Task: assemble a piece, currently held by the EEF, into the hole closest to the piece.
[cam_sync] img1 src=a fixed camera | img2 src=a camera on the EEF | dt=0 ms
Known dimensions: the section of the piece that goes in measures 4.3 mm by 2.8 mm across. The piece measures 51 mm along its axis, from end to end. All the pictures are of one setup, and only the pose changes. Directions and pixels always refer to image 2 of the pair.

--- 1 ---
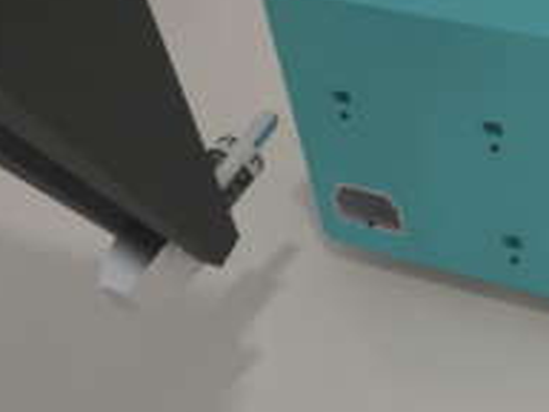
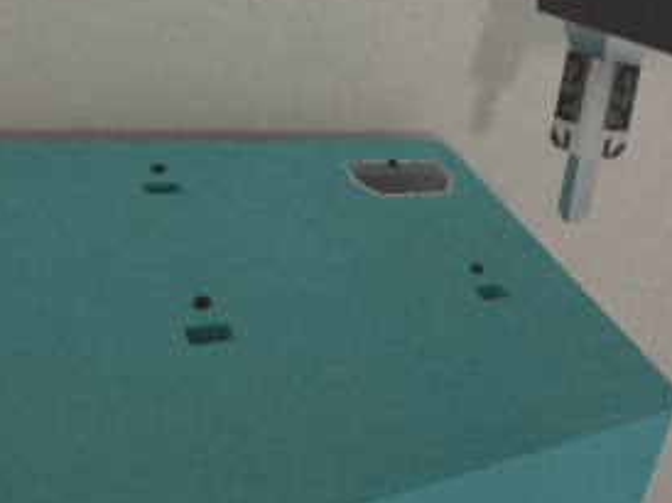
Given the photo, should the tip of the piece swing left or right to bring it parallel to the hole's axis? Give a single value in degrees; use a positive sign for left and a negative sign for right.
6.4

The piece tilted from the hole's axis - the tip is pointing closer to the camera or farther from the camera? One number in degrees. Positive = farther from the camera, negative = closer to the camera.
-10.6

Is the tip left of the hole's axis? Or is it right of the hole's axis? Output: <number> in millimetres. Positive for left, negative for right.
-7.9

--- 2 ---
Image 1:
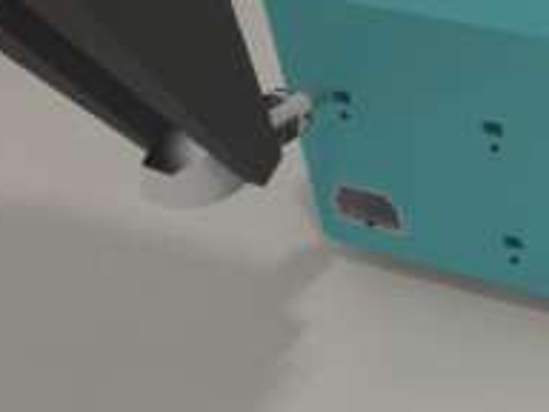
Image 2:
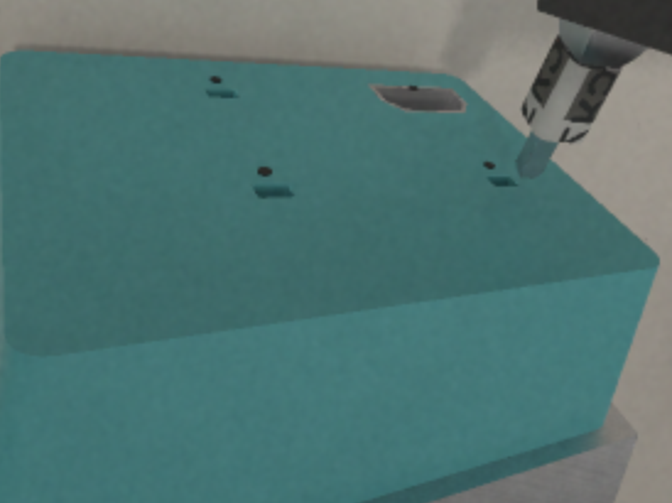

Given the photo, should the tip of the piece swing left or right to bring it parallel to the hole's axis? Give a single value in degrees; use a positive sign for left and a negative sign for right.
-8.6

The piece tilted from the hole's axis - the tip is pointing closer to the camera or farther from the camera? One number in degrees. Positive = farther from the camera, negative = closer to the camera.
9.9

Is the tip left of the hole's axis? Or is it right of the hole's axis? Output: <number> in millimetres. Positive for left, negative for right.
-3.3

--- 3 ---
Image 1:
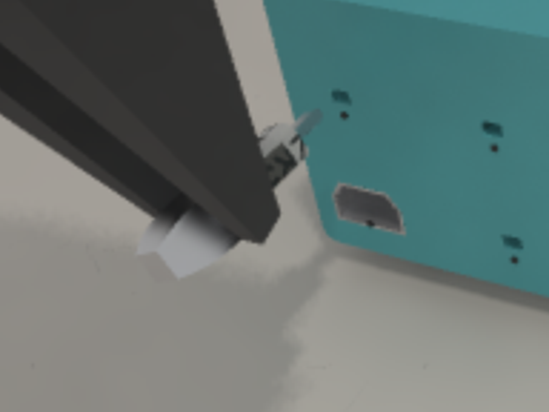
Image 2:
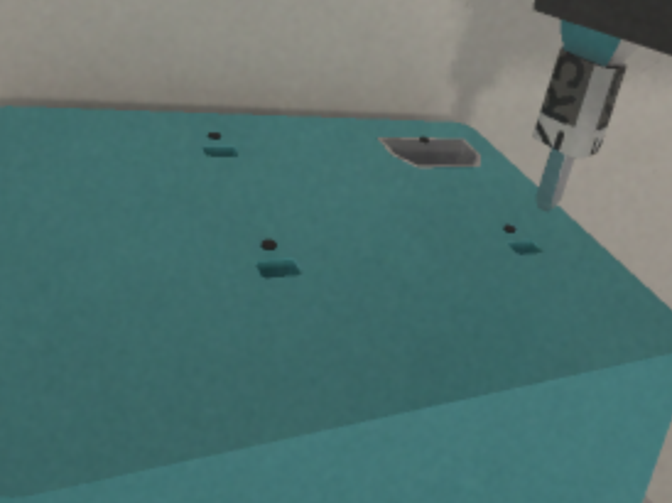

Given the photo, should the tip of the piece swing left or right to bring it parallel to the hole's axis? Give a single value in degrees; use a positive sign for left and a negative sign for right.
0.0

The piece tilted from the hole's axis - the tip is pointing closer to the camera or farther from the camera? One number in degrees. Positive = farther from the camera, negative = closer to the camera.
-2.2

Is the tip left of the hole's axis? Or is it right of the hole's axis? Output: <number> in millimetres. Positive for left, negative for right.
-1.2

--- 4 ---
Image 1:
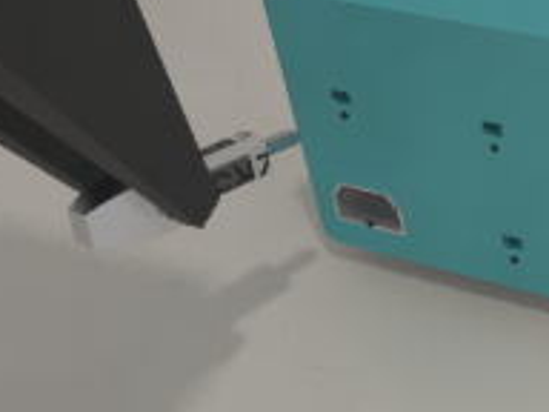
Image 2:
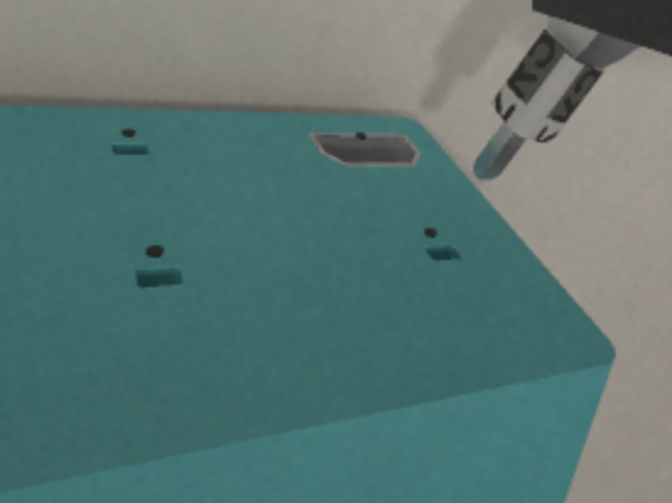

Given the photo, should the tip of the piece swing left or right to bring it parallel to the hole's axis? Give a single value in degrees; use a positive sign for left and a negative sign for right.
-18.8

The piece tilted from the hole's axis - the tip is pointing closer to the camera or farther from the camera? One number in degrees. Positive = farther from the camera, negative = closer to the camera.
-1.6

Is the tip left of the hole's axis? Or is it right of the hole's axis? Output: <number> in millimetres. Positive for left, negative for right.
-2.1
